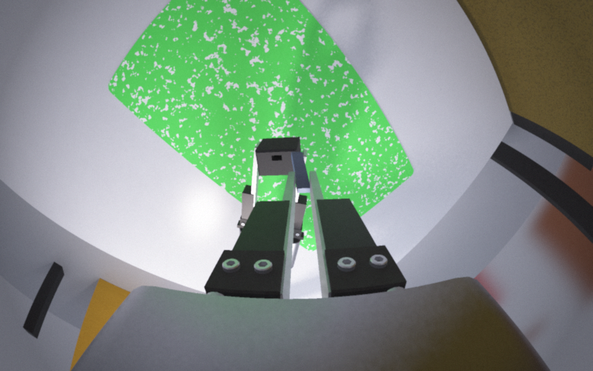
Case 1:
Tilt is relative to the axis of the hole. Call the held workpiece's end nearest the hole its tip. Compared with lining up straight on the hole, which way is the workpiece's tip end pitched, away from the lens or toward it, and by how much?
Toward the lens, 12°
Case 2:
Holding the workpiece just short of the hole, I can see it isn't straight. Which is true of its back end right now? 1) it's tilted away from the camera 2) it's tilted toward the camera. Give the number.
1
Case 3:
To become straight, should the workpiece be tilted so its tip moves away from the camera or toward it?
It should be tilted so its tip moves away from the camera.
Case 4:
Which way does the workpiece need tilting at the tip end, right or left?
Right
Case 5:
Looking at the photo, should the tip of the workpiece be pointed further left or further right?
It should be pointed further right.
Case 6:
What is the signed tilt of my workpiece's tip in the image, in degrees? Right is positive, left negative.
-16°
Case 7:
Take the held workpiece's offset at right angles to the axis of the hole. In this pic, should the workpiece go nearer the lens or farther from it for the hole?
Farther
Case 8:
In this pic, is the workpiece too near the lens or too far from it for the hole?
Too near
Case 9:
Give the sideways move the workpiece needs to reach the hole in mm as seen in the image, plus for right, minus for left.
-15.0 mm
